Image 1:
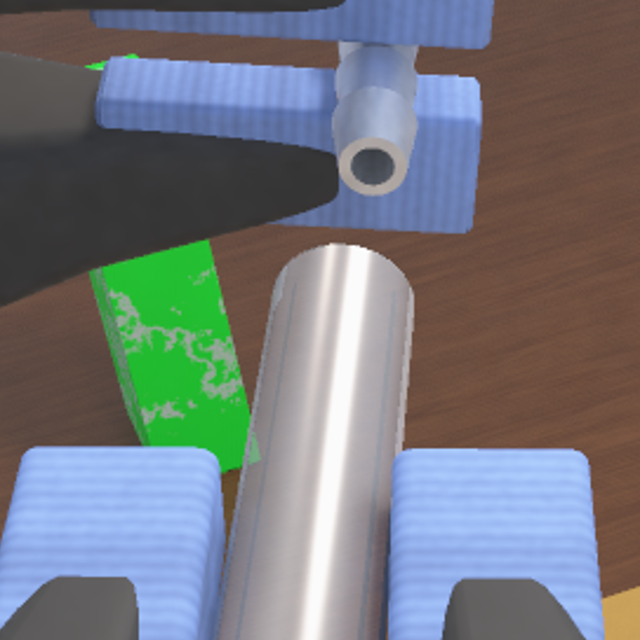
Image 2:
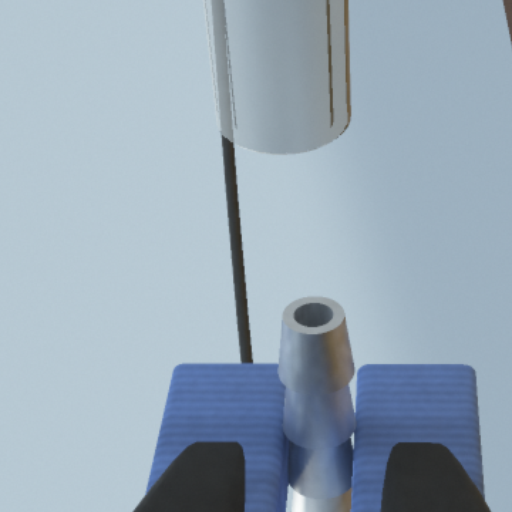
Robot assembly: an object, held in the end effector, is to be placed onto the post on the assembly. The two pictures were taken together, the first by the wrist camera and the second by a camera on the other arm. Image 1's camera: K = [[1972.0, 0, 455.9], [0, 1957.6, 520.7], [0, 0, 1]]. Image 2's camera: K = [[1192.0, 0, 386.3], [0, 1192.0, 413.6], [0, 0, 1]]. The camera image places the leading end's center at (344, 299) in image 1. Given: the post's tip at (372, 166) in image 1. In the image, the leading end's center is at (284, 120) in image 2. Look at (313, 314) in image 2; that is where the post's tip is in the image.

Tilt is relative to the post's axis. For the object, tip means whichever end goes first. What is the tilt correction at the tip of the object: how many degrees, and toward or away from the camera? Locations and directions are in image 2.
3° toward the camera
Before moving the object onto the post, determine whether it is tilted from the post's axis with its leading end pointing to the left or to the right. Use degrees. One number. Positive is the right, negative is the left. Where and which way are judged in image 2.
0
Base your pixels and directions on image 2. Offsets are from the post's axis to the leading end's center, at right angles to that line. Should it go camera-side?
No.
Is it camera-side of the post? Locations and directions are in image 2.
Yes.
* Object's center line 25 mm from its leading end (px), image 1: (308, 570)
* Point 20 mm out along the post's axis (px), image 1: (365, 337)
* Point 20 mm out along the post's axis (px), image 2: (300, 77)
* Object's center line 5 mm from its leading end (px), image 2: (279, 52)
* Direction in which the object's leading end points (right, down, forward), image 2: [0.00, 0.71, 0.70]
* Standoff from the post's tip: 17.6 mm
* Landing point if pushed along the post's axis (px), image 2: (297, 326)
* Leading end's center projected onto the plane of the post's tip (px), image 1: (352, 151)
